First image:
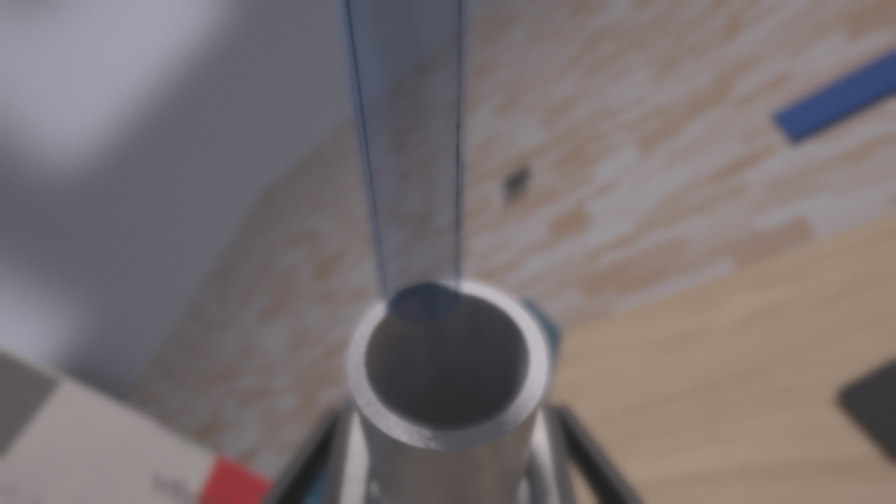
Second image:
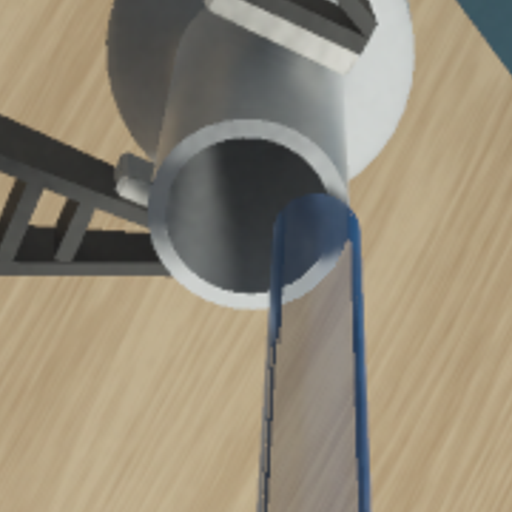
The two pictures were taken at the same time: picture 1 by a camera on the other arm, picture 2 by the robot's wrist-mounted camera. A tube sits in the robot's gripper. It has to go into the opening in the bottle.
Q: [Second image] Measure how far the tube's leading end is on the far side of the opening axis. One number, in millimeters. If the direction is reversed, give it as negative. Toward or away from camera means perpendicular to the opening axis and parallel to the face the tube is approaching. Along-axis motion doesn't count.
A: 0

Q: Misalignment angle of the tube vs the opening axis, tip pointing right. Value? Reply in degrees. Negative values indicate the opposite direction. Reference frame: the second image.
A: 0
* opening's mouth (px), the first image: (447, 352)
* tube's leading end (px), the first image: (421, 290)
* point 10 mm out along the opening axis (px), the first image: (445, 268)
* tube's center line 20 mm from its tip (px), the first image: (408, 69)
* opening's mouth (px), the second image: (248, 218)
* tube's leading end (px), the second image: (316, 235)
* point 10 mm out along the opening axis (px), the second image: (244, 276)
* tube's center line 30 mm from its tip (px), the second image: (314, 444)
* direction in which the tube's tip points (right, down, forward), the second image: [0.02, -0.66, 0.75]
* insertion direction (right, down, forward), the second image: [0.02, -0.66, 0.75]
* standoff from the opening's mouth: 2 mm
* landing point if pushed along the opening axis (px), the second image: (316, 224)
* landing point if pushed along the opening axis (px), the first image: (422, 304)
